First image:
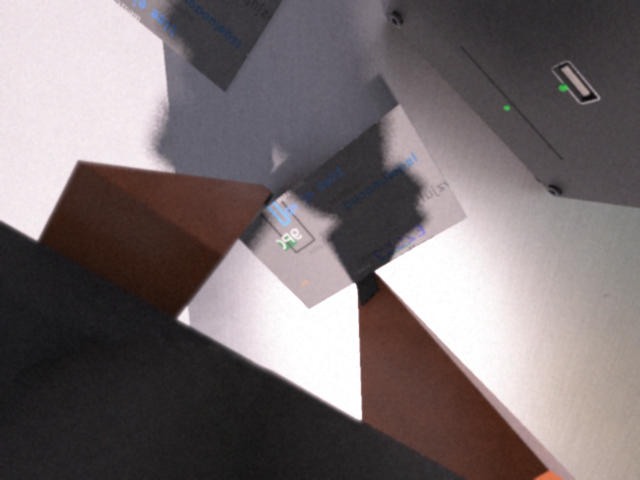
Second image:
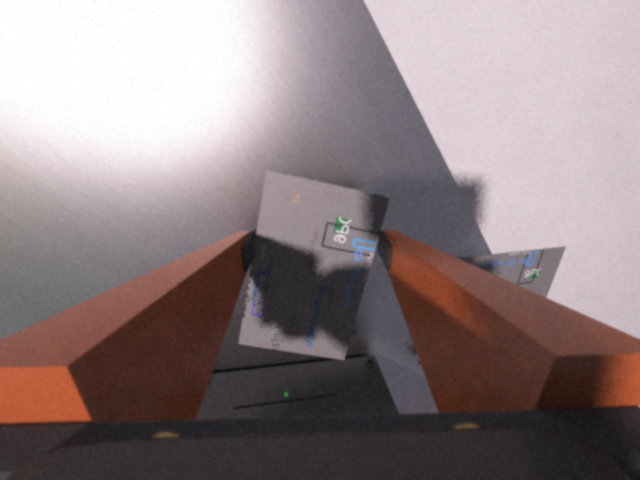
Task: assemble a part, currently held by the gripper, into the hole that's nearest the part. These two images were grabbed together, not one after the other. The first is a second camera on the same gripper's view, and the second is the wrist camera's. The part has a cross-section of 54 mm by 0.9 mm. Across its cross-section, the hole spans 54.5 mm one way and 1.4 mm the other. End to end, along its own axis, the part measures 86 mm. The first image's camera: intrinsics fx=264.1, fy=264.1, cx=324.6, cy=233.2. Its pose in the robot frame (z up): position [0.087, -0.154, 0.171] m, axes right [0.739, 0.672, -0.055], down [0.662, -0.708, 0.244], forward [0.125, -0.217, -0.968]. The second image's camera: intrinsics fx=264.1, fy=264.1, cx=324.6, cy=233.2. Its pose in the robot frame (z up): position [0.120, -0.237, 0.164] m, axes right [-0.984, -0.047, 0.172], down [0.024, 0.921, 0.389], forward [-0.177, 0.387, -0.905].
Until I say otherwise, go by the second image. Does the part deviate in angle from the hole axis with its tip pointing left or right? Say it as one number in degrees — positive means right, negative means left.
-10.8

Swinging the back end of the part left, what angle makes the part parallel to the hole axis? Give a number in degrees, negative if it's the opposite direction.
+10.8

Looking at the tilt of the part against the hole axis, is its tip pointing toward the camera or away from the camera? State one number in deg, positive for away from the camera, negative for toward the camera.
-6.8

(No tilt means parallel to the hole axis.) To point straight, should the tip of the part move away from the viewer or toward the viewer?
away

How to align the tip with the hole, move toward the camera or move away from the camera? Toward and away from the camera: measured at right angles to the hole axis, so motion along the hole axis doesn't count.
Toward

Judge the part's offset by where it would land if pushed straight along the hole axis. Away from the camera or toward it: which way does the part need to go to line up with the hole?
toward

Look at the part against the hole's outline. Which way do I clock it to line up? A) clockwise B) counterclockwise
B

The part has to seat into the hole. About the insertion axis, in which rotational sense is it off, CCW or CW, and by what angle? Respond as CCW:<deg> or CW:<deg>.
CW:8.2
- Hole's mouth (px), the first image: (513, 105)
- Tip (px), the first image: (436, 165)
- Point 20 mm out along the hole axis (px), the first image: (468, 149)
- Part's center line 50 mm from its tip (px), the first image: (333, 234)
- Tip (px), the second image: (292, 351)
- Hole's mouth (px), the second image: (286, 400)
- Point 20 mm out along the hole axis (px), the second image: (286, 374)
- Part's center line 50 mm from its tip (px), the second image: (312, 261)
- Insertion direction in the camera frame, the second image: [-0.05, 0.92, 0.39]
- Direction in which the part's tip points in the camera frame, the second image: [-0.22, 0.94, 0.25]
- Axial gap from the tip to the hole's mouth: 30 mm
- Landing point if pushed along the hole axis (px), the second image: (292, 393)
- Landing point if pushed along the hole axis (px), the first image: (500, 101)

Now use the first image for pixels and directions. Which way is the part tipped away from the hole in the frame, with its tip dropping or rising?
dropping
